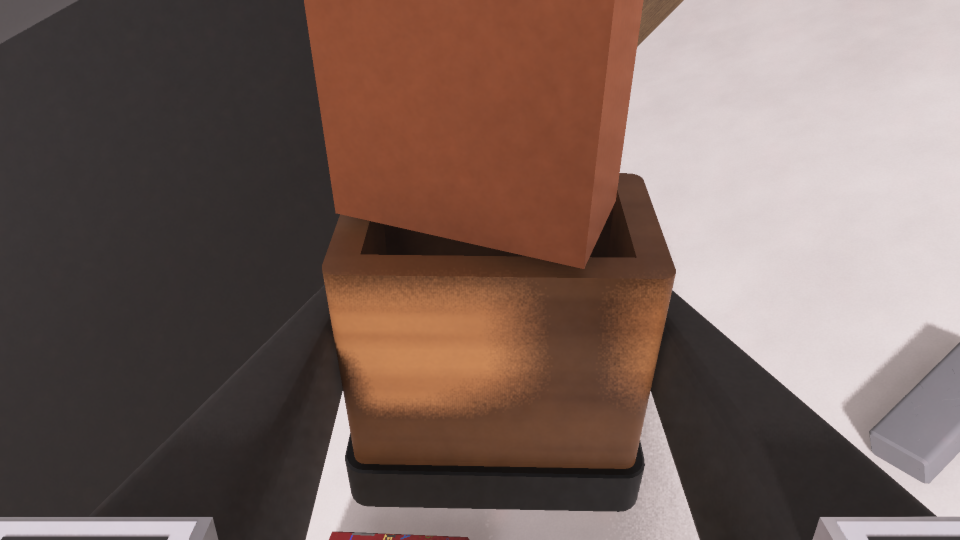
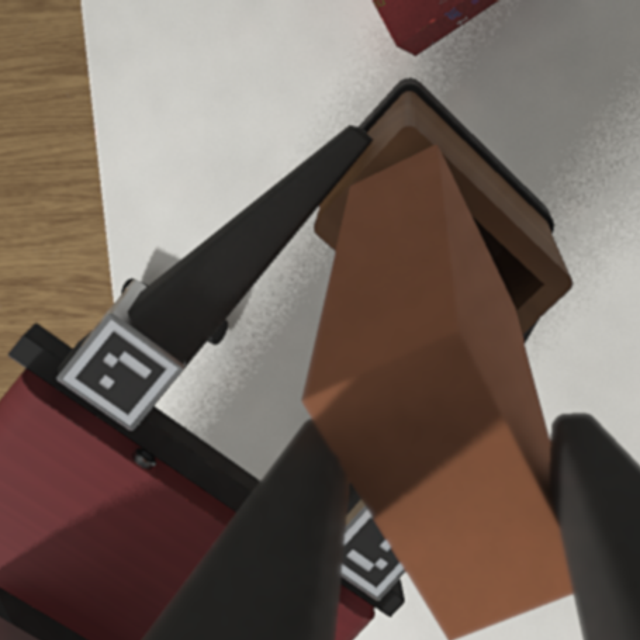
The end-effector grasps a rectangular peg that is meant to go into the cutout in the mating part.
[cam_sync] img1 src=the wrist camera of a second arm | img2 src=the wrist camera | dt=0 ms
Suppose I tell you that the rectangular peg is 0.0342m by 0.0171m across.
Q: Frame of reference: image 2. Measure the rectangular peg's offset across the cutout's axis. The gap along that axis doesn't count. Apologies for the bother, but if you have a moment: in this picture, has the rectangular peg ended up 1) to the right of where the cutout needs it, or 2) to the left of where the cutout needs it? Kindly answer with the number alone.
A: 2
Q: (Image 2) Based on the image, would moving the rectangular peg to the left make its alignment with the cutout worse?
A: Yes
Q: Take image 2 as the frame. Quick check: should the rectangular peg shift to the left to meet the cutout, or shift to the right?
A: It should shift to the right.
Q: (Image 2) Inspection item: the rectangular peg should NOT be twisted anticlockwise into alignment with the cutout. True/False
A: False
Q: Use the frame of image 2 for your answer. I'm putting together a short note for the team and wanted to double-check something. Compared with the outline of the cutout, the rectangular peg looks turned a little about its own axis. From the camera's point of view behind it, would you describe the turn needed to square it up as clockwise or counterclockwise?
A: Counterclockwise
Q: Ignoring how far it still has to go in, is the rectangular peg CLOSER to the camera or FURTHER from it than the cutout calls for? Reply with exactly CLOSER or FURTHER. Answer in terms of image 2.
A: CLOSER
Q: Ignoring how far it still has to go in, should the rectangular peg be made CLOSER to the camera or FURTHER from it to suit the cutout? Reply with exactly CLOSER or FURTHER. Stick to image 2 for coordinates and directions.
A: FURTHER
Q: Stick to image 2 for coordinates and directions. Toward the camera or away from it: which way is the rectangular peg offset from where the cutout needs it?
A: Toward
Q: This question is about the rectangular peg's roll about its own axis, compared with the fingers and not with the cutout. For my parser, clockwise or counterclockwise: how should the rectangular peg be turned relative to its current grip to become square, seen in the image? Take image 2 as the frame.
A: clockwise
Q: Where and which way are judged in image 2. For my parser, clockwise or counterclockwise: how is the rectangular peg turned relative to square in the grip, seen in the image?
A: counterclockwise
